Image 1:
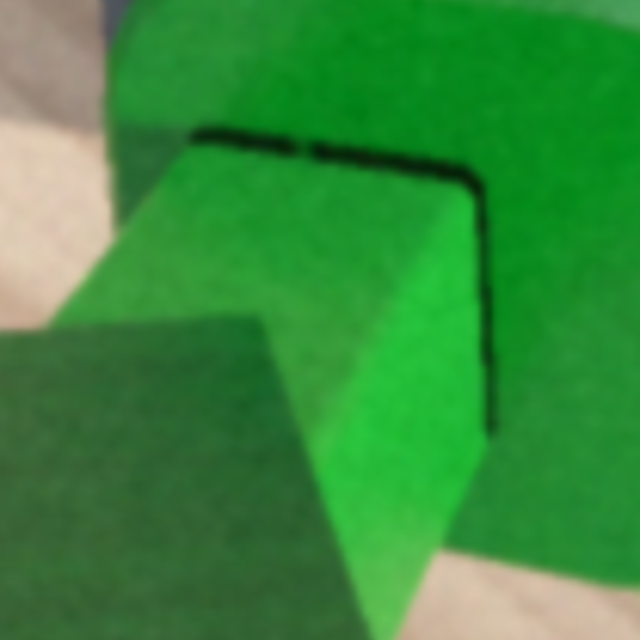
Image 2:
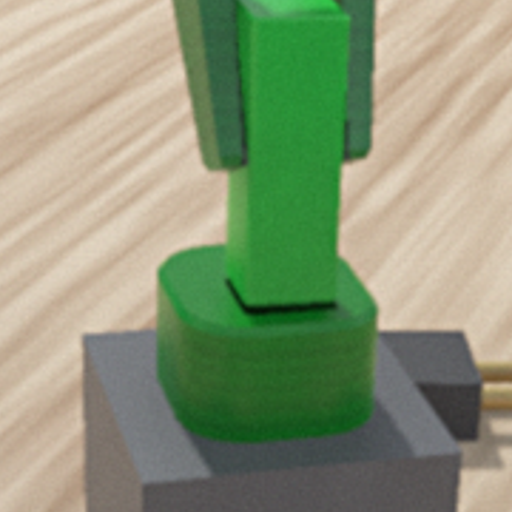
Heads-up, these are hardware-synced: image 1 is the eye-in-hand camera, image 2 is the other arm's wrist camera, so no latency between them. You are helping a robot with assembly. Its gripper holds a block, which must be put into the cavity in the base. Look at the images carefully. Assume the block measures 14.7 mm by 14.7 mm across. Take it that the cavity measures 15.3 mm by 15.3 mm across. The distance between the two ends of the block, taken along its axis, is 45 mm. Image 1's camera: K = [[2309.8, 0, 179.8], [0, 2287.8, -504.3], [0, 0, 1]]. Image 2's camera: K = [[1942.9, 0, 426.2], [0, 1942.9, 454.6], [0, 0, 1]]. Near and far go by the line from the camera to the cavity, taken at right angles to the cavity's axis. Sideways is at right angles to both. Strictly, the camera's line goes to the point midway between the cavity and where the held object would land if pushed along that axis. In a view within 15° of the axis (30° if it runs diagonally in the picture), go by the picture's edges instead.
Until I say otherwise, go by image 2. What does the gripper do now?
It's lined up and straight, so guide it straight in.
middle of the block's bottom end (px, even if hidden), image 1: [335, 295]
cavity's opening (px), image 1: [339, 282]
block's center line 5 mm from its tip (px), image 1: [298, 354]
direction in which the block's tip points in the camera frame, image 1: [0.40, -0.24, 0.89]
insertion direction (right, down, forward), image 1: [0.40, -0.24, 0.88]
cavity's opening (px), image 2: [280, 293]
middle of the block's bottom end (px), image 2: [280, 286]
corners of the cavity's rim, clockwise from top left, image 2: [222, 278], [314, 272], [340, 309], [244, 316]
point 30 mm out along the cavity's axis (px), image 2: [286, 110]
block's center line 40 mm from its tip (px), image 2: [288, 36]
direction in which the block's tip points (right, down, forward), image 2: [-0.07, 0.88, 0.46]
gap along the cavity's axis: 1.2 mm
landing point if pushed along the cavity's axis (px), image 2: [280, 293]
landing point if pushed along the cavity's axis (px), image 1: [343, 282]
